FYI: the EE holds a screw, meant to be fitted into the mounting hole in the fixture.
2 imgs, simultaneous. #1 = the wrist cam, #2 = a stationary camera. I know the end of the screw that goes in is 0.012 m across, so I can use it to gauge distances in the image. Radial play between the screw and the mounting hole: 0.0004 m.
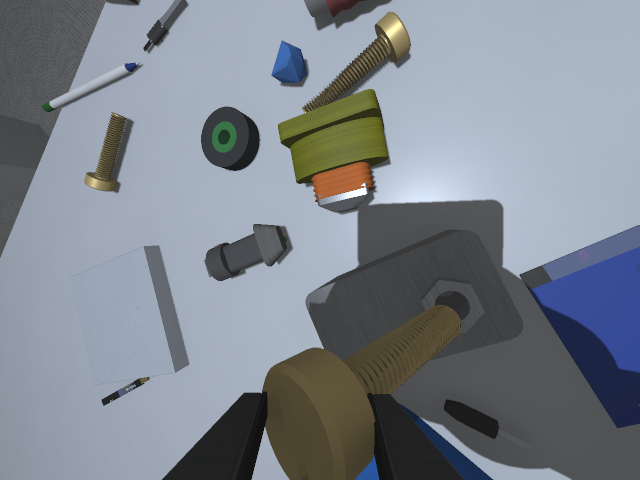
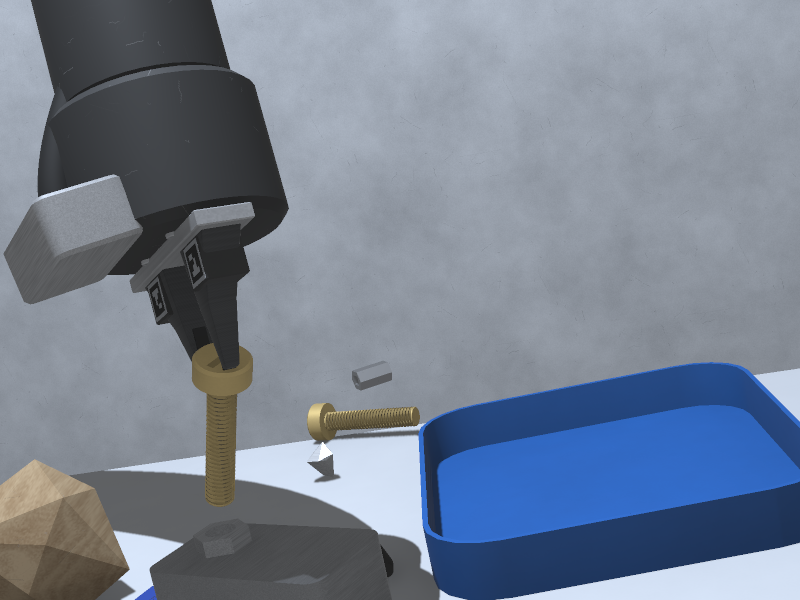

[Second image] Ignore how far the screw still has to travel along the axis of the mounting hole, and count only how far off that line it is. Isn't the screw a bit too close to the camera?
Yes
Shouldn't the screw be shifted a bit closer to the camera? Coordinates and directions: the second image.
No
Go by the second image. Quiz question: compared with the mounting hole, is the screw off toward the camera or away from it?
Toward it
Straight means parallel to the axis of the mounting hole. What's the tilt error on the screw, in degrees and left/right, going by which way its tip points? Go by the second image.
11° left
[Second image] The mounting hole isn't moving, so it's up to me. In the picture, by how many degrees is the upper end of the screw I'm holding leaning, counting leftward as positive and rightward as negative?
-11°
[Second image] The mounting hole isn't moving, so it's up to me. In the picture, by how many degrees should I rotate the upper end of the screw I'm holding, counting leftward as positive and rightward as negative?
11°
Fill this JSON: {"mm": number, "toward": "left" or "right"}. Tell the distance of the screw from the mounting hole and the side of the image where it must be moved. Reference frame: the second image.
{"mm": 3, "toward": "left"}
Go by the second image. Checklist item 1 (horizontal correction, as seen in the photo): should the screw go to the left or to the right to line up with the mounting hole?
Left
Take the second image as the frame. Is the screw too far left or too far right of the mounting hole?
right
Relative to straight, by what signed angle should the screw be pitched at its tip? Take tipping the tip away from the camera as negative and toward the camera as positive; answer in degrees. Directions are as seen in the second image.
+23°
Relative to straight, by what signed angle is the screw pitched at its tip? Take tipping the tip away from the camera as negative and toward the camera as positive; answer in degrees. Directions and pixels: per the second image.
-23°
